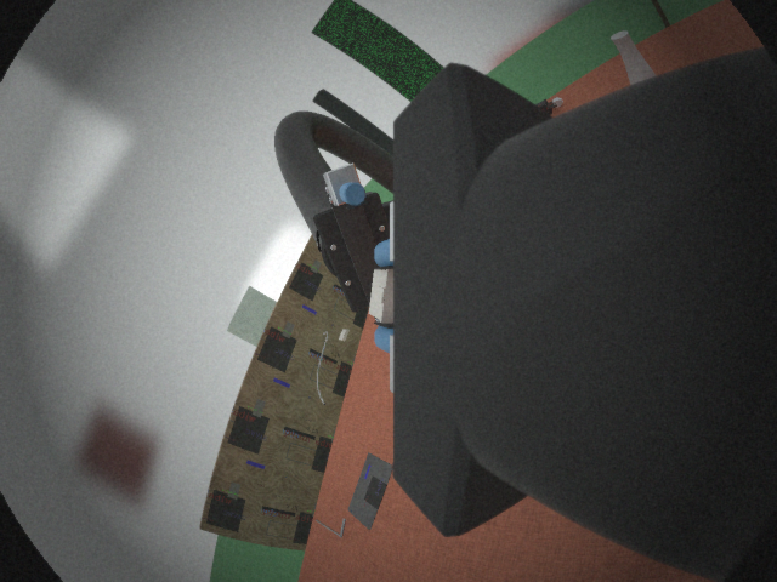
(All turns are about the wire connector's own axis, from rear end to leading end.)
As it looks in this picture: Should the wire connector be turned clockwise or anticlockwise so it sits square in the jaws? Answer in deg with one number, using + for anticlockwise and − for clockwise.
6
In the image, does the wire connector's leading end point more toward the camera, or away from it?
Away
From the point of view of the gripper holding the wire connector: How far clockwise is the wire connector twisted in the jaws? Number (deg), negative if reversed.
6
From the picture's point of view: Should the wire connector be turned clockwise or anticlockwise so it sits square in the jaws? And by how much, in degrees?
6° anticlockwise
